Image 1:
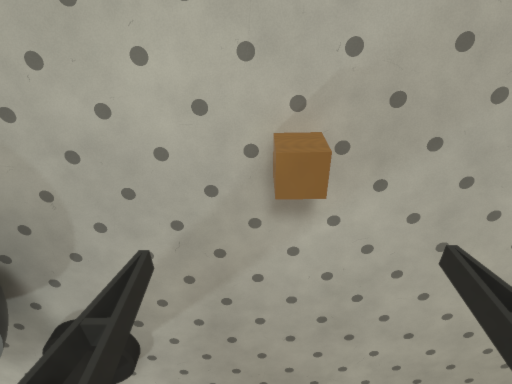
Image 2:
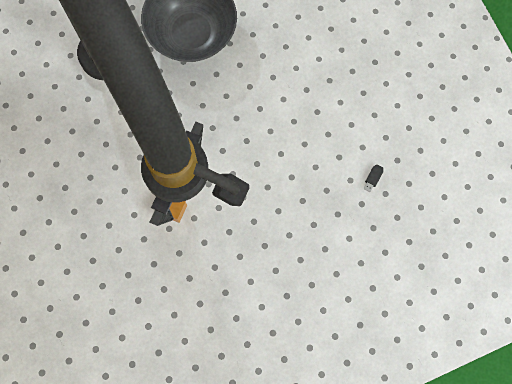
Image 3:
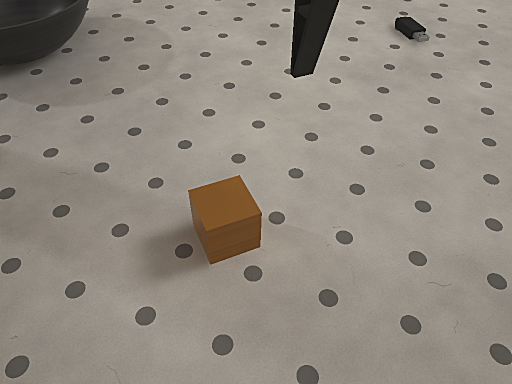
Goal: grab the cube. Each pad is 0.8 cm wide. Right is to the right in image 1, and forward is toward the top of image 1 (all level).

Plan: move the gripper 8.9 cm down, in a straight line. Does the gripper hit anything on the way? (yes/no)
no

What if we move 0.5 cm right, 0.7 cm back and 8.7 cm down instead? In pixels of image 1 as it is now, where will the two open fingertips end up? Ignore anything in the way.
(210, 156) and (364, 153)

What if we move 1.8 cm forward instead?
(139, 210) and (464, 204)

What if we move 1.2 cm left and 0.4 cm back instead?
(115, 269) and (397, 265)
